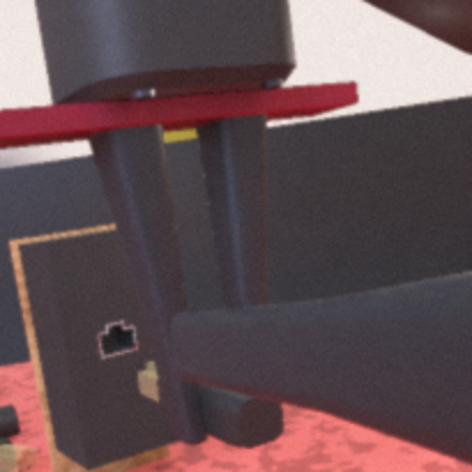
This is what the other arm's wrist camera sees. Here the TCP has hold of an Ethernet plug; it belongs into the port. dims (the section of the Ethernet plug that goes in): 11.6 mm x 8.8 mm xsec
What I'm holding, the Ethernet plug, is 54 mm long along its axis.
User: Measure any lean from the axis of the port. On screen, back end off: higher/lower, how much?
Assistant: Lower, 3°
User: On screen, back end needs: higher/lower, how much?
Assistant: Higher, 3°
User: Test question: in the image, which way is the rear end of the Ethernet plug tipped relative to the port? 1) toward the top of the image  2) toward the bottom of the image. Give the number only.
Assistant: 2
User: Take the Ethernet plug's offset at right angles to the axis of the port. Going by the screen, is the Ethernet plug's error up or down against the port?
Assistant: The error is down on the screen.
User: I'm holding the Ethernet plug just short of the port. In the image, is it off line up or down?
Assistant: down
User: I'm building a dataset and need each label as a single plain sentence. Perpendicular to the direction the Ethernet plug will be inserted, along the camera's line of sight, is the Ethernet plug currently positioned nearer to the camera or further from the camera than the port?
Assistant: It is positioned further from the camera.
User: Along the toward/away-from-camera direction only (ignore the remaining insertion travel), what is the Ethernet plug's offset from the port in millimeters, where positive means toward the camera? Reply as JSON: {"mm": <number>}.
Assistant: {"mm": -5}
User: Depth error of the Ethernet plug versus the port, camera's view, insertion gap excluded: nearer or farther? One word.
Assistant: farther
